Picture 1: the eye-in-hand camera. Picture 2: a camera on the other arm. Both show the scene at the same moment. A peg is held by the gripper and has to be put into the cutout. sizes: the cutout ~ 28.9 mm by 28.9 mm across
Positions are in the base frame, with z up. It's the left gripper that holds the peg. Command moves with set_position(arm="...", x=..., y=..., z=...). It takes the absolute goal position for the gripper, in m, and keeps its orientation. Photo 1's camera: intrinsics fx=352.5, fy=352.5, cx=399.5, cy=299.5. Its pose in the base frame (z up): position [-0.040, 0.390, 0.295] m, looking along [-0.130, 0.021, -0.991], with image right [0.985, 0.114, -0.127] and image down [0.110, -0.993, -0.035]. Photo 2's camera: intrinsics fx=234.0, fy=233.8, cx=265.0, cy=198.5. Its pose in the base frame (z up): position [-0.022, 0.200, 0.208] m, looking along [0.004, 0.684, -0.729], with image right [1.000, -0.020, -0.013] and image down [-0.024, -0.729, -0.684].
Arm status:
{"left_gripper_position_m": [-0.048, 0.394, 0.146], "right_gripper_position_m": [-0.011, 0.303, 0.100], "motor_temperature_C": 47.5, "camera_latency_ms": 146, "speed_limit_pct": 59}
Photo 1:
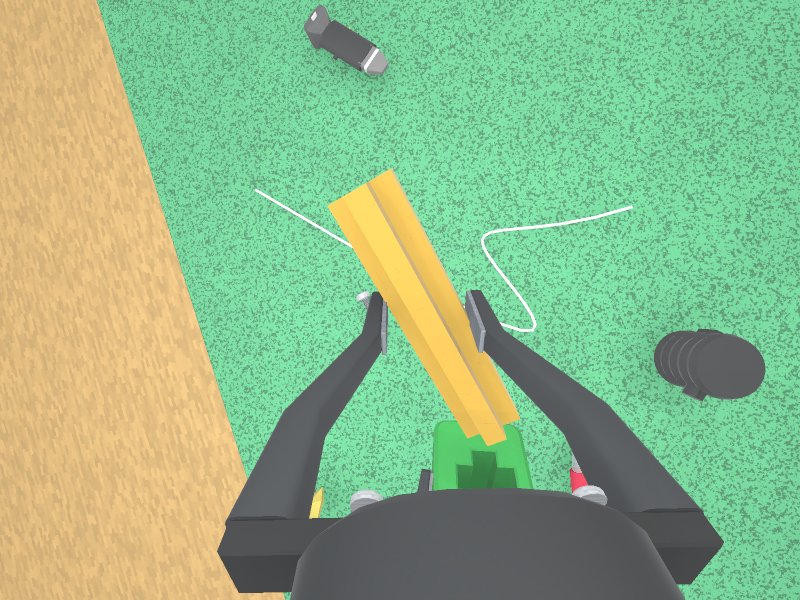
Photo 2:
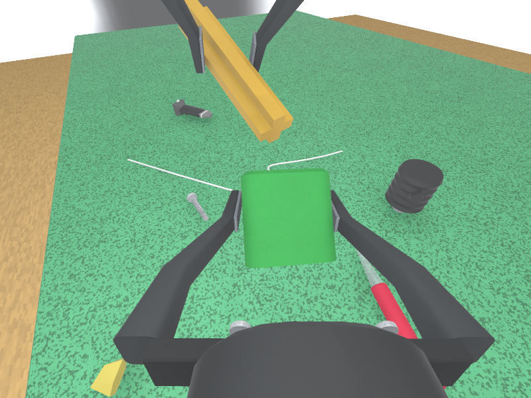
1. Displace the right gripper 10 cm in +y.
set_position(arm="right", x=-0.011, y=0.403, z=0.100)

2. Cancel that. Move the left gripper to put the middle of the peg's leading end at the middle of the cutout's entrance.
set_position(arm="left", x=-0.045, y=0.363, z=0.132)
